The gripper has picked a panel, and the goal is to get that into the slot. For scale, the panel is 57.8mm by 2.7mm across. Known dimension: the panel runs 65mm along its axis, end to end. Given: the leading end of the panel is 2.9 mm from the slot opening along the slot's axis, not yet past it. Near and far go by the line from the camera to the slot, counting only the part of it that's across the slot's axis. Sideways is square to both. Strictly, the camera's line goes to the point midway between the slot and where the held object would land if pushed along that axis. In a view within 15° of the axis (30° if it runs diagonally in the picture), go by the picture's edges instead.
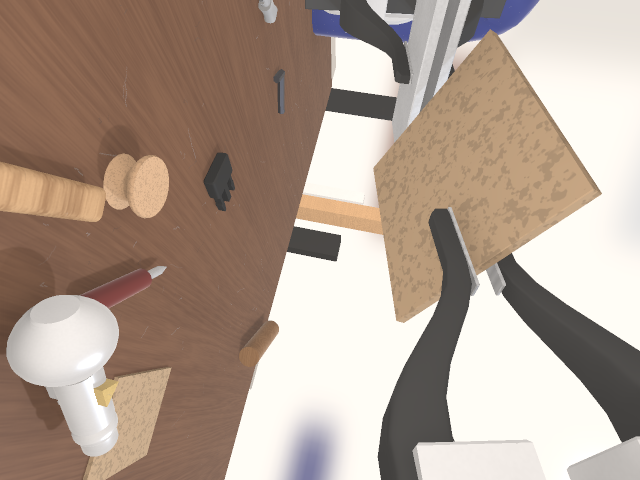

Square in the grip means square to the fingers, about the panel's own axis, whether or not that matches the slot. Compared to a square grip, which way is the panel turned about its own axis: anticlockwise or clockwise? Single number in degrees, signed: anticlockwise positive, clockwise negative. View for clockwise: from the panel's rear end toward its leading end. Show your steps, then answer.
Across its leading end, its midline runs from (376, 168) to (493, 31)
Square in the fingers, that would run from (407, 175) to (451, 18)
So it's rolled about 27° clockwise
=> -27
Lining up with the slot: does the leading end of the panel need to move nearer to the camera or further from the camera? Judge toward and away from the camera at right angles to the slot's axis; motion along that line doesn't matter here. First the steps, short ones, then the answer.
Leading end at (425, 110), slot at (429, 92)
Gap along the axis ≈ 2.9 mm
Pushed straight in, it lands at (424, 105)
Its miss has a component of 11.0 px further from the camera
Scale that way ≈ 2.58 px/mm
Offset = 11.0 / 2.58 = 4.3 mm
=> Nearer
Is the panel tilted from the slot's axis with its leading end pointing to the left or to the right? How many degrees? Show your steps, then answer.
Leading end at (425, 110)
50 mm back along its center line: (462, 223)
If it were straight, that would be at (450, 223)
The difference has a component of 11.2 px to the right
At about 4.15 px/mm, that's 11.2 / 4.15 = 2.7 mm
Its rear end leans asin(2.7 / 50) = 3° that way, so its leading end points to the left
=> 3 degrees left
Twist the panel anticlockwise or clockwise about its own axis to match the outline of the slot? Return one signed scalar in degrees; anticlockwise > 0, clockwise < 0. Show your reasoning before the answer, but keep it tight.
Across its leading end, its midline runs from (376, 168) to (493, 31)
Matched to the slot, that would run from (408, 175) to (451, 18)
So it's rolled about 27° clockwise
=> 27
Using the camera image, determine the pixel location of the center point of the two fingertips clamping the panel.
(458, 212)
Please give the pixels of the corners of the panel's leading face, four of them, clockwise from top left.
(490, 28), (496, 33), (378, 170), (373, 167)
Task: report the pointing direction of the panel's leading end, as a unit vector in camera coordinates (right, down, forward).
[-0.01, -0.78, 0.62]
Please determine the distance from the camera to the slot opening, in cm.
14.3 cm
